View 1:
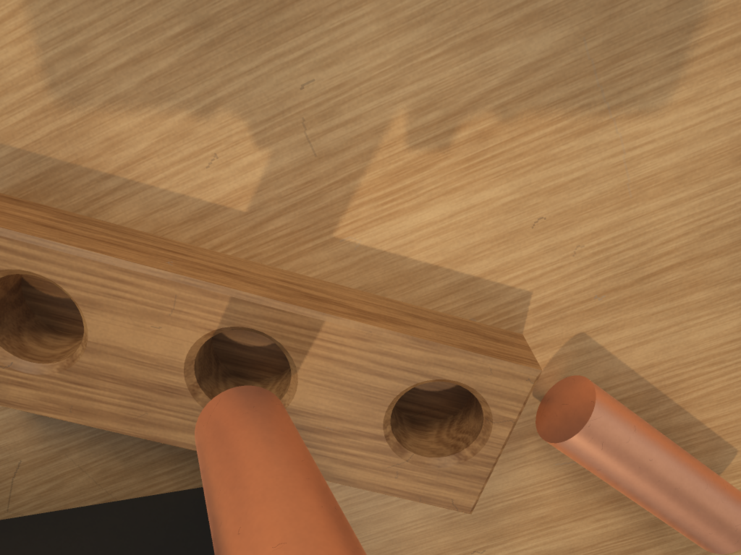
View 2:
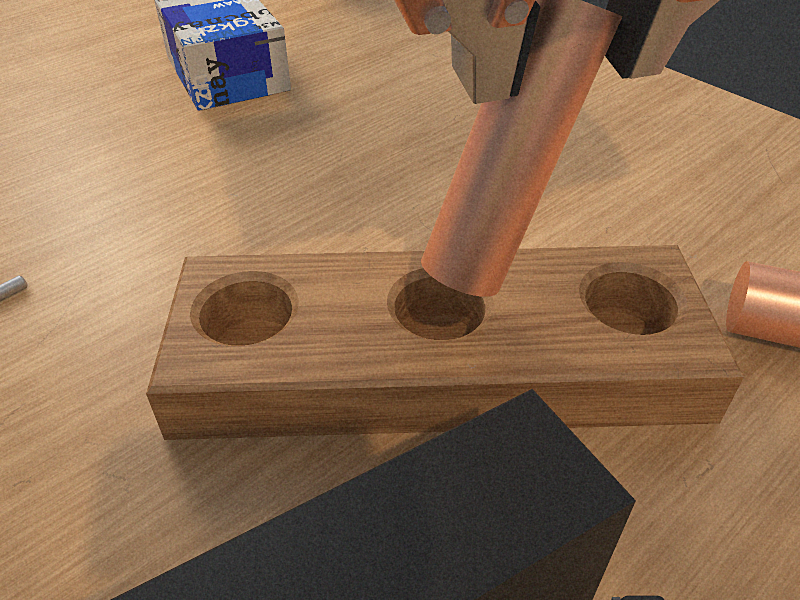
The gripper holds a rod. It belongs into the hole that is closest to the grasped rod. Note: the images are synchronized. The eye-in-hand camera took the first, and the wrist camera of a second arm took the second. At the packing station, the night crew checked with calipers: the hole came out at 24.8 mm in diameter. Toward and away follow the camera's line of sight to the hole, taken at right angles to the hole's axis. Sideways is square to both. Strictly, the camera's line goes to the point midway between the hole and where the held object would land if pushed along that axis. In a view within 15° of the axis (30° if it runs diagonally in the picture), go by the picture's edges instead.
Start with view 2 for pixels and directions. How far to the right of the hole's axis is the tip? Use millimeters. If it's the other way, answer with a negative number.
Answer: 4.8
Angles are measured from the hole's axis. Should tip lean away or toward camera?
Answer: away
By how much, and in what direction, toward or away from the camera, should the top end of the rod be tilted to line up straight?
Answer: 18° toward the camera
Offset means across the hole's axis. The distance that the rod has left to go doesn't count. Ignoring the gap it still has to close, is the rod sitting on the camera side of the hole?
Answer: Yes
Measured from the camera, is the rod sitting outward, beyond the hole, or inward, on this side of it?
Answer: Inward
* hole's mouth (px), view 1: [241, 377]
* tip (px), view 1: [242, 428]
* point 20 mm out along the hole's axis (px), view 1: [219, 428]
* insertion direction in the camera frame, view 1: [0.01, -0.38, 0.92]
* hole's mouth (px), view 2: [440, 301]
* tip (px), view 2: [460, 274]
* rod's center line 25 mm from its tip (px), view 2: [498, 184]
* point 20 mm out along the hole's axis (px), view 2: [443, 244]
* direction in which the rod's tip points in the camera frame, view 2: [-0.32, 0.84, 0.43]
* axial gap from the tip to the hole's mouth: 13.4 mm
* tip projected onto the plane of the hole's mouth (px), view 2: [457, 311]
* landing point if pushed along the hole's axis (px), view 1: [254, 394]
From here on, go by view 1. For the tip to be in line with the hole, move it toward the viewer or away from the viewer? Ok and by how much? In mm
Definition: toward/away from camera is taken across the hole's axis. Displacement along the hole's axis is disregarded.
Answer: 3.7 mm toward
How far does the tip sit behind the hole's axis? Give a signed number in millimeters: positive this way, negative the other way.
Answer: 3.7
